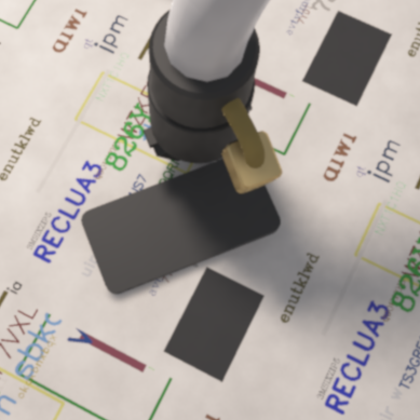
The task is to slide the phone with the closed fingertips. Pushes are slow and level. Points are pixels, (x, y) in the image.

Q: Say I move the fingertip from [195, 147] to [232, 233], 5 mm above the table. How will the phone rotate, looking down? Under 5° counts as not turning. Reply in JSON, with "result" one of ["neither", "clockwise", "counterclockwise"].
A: {"result": "clockwise"}
